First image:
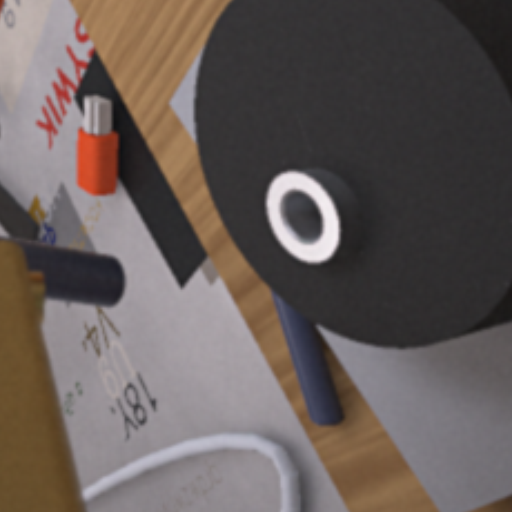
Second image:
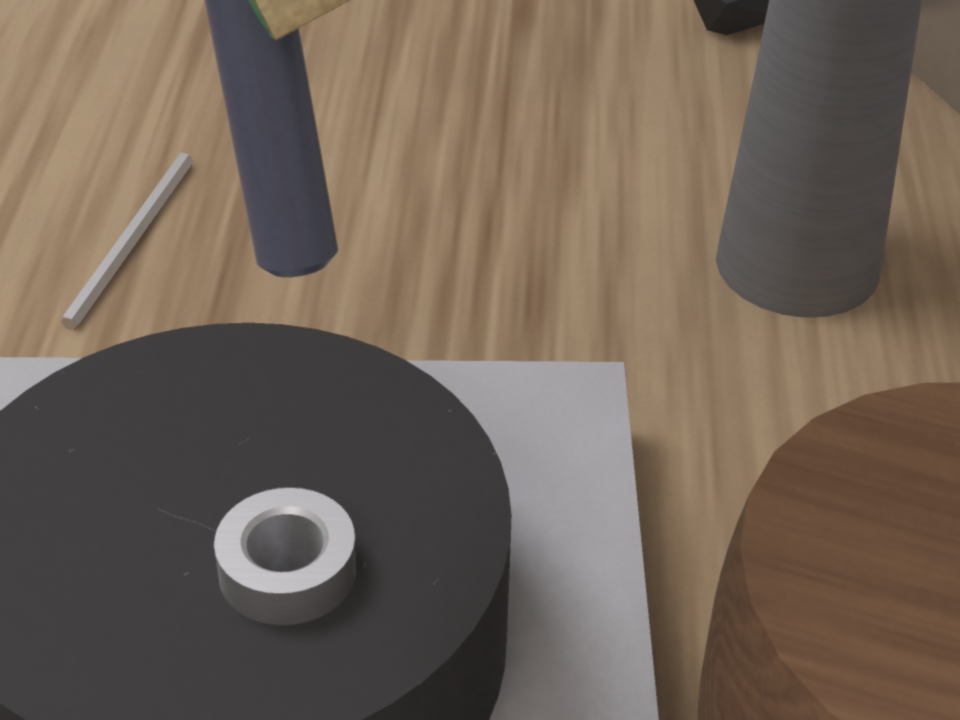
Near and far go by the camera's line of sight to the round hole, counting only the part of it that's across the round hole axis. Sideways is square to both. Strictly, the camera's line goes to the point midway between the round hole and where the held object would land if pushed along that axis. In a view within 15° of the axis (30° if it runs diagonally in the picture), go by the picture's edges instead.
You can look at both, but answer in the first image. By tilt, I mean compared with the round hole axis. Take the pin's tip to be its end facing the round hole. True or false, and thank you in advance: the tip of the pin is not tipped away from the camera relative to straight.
False
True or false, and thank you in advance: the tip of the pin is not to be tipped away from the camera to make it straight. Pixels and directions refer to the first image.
True
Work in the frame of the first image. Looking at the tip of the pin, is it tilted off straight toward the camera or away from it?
Away
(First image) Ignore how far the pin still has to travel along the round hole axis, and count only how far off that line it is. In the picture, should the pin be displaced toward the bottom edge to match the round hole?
No
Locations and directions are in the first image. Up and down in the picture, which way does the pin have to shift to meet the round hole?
Up
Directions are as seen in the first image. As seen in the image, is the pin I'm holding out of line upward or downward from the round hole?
downward
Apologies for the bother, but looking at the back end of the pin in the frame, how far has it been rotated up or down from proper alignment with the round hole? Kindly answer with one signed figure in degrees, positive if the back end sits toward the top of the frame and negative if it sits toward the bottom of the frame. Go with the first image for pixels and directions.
+15°
